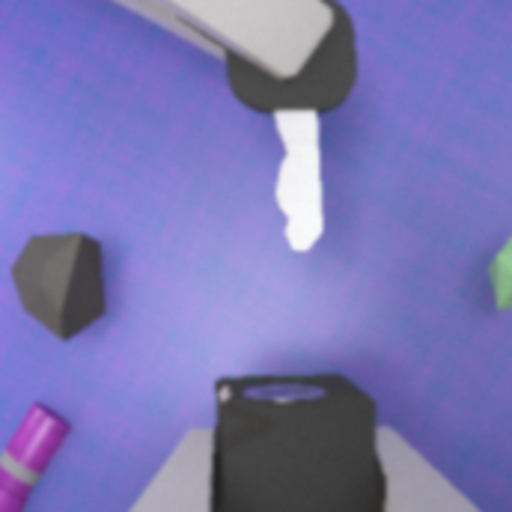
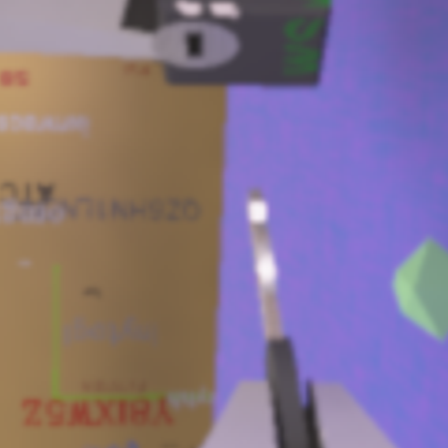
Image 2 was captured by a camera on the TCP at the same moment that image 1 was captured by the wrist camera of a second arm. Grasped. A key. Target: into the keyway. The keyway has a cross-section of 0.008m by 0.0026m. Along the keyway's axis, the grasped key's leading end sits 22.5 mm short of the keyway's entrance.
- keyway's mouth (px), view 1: (284,392)
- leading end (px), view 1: (299,250)
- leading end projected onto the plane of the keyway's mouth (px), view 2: (255,58)
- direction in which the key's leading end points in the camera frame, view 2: [-0.11, -0.96, 0.27]
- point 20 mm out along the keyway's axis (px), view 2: (190,163)
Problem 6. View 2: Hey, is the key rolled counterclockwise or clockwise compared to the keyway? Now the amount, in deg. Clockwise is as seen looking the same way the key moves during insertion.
0 deg
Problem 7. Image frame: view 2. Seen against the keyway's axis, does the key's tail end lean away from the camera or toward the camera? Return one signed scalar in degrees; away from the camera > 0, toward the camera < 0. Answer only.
-1
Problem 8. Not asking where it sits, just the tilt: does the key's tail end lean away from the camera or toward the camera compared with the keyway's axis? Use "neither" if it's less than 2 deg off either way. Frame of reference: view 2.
neither
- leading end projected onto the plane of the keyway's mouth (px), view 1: (300,383)
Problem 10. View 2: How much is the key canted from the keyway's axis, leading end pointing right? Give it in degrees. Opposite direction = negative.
-8
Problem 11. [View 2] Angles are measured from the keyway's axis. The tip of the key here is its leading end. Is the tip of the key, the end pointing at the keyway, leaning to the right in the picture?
No
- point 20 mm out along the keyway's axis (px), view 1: (284,266)
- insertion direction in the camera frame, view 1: [0.01, 0.99, 0.17]
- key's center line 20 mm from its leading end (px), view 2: (272,320)
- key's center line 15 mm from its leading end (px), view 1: (296,162)
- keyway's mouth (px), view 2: (194,45)
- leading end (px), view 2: (254,191)
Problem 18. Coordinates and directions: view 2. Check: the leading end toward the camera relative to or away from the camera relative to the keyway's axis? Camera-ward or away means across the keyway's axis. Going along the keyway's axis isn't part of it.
away
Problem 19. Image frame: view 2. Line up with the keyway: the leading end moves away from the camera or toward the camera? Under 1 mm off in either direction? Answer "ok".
toward
